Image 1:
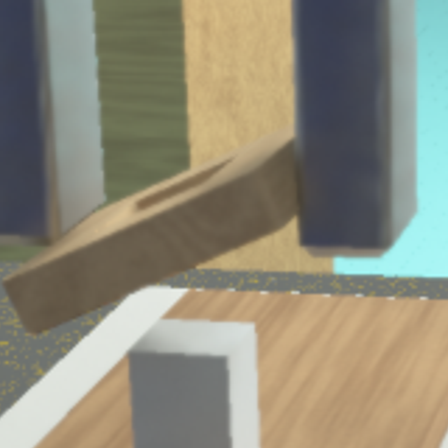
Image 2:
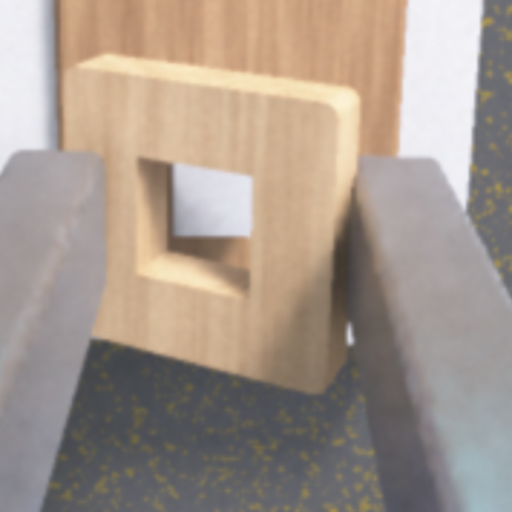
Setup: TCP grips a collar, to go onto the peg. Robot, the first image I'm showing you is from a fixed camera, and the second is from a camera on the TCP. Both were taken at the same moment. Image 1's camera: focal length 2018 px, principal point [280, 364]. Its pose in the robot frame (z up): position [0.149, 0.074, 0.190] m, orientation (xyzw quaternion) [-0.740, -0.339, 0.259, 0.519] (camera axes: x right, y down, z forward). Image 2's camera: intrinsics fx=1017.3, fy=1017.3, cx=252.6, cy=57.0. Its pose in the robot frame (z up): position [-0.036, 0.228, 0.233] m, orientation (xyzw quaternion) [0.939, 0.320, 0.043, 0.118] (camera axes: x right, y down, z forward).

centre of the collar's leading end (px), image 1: [194, 246]
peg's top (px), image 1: [192, 336]
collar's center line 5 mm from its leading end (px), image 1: [173, 203]
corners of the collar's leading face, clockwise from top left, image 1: [24, 340], [119, 261], [351, 160], [284, 229]
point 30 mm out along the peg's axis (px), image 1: [178, 49]
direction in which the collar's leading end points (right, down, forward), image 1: [0.43, 0.88, 0.18]
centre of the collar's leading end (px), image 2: [219, 206]
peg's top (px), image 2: [221, 192]
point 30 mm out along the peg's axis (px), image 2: [212, 325]
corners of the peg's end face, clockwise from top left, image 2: [174, 147], [269, 149], [267, 236], [174, 235]
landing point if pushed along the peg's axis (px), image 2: [222, 175]
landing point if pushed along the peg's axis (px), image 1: [198, 330]
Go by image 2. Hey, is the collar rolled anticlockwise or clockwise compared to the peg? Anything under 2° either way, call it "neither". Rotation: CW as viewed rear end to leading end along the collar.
neither
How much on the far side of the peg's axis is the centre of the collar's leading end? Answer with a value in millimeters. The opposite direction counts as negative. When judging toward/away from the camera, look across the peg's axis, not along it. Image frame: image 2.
-2
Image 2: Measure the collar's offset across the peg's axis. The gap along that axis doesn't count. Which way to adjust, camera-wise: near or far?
Far.
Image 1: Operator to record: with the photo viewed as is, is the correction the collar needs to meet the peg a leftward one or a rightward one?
Leftward
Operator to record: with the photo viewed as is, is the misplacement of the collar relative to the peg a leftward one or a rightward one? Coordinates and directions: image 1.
Rightward
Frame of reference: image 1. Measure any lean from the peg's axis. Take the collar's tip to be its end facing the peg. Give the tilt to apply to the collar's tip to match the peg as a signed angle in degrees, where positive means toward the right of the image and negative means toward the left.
-23°
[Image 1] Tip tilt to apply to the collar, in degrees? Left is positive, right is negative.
+23°
